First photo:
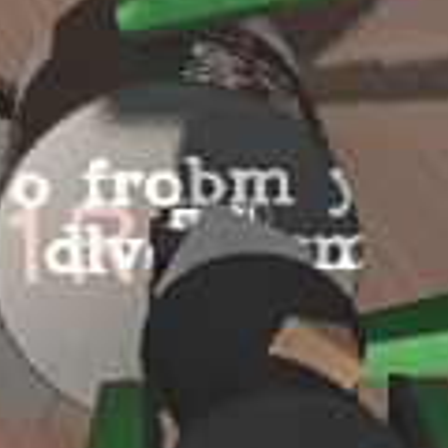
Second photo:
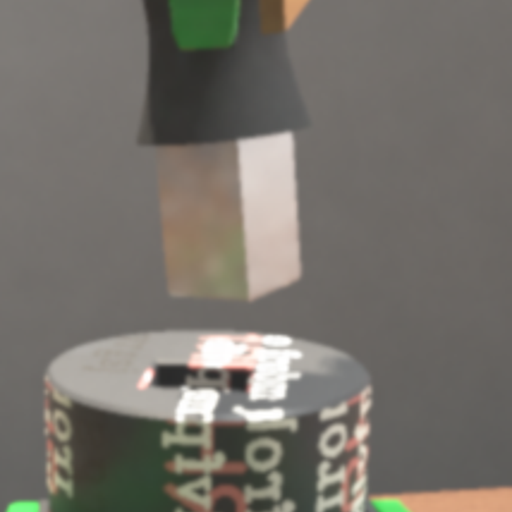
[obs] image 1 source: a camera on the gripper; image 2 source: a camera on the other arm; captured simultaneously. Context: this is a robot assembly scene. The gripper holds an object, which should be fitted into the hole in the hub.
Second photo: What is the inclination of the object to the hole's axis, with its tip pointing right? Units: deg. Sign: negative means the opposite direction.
+5
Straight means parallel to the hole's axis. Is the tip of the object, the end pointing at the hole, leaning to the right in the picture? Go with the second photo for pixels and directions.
Yes
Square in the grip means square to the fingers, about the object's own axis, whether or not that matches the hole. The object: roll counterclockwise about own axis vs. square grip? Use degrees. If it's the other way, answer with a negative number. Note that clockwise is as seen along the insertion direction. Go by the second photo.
-29
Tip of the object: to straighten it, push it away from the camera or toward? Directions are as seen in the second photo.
Toward
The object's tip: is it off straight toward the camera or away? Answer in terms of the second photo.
Away, by 2°.
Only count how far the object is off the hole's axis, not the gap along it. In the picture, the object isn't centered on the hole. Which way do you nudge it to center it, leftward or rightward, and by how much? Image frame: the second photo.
Leftward, 4.7 mm
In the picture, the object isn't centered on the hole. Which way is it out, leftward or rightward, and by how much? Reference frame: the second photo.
Rightward, 4.7 mm
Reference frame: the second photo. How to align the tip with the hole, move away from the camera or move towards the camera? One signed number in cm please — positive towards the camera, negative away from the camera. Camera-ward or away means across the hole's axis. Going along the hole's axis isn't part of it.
-0.24
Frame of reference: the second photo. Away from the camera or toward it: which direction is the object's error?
Toward the camera.
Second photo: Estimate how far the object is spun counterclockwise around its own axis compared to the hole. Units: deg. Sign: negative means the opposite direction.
-29
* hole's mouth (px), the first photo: [208, 263]
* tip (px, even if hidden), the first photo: [230, 264]
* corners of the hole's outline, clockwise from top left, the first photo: [149, 210], [266, 208], [265, 316], [151, 317]
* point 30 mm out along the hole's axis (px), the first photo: [222, 363]
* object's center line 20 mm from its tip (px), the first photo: [251, 347]
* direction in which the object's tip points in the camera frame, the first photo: [0.02, -0.37, 0.93]
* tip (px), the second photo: [234, 287]
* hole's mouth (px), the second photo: [199, 374]
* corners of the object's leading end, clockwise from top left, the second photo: [171, 295], [222, 275], [297, 279], [248, 301]
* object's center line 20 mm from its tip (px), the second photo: [223, 140]
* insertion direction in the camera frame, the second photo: [0.02, 0.97, 0.23]
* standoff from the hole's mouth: 1.31 cm
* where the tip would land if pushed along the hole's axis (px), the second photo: [233, 379]
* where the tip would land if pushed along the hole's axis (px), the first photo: [223, 226]
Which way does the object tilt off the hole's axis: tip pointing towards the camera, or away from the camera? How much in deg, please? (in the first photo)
5 deg towards
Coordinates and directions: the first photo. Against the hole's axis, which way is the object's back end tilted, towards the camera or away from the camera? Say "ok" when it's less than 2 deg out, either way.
away
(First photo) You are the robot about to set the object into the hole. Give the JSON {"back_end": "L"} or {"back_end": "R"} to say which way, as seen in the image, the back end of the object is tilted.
{"back_end": "R"}
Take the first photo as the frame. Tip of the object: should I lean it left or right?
Right.
